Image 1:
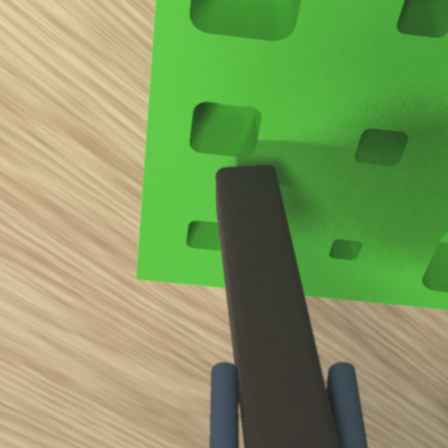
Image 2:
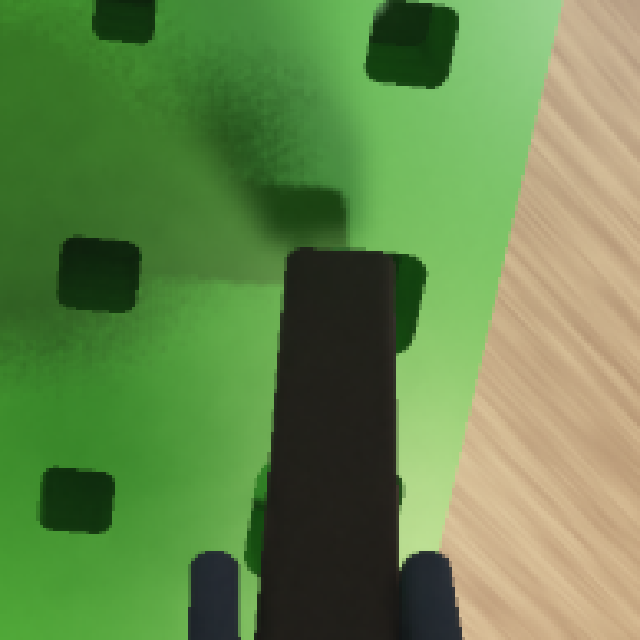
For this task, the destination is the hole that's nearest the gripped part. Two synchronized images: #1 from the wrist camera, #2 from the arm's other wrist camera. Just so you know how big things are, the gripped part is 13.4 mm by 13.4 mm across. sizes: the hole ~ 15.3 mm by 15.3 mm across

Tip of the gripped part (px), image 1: [245, 191]
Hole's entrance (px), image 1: [224, 130]
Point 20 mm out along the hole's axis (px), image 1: [222, 193]
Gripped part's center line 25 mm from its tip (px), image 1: [258, 263]
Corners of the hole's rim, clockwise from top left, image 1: [194, 100], [263, 107], [253, 158], [188, 151]
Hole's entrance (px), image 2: [364, 302]
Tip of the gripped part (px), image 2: [338, 293]
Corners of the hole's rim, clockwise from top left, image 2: [316, 244], [430, 256], [410, 357], [299, 346]
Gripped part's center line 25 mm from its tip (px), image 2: [334, 422]
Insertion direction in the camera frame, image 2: [-0.02, -0.44, 0.90]
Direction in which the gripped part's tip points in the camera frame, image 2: [0.09, -0.59, 0.80]
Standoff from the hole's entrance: 12.1 mm
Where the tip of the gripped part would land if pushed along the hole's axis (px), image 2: [329, 254]
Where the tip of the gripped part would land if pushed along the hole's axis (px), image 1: [246, 154]
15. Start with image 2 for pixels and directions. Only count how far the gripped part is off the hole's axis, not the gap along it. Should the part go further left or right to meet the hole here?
right
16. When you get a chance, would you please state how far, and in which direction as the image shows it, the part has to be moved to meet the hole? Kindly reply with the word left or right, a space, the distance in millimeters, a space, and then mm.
right 3.0 mm
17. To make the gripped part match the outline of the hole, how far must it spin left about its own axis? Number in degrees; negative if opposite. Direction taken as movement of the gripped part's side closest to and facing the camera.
-7
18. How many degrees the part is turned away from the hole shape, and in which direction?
7° counterclockwise
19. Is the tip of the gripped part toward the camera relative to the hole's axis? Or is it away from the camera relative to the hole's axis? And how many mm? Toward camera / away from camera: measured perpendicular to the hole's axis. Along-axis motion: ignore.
8.1 mm toward
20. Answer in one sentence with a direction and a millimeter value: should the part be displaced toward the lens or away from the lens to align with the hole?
It should be displaced 8.1 mm away from the lens.
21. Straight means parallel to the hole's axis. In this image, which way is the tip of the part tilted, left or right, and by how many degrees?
Right, 8 degrees
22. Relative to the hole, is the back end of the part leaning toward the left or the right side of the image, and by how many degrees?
Toward the left side, 8 degrees
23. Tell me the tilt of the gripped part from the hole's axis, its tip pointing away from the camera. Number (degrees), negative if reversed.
-8
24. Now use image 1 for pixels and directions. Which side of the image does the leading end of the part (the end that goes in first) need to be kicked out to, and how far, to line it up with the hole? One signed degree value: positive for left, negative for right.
-6°
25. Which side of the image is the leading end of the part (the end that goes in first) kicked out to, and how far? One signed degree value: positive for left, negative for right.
6°
